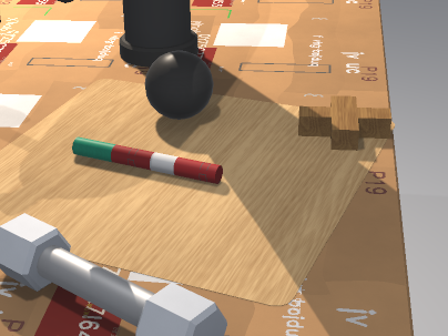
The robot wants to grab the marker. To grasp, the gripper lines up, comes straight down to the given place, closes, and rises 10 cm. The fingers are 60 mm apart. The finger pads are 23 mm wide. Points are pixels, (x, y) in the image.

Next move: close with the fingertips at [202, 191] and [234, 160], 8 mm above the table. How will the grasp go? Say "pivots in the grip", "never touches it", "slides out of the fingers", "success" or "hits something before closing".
success
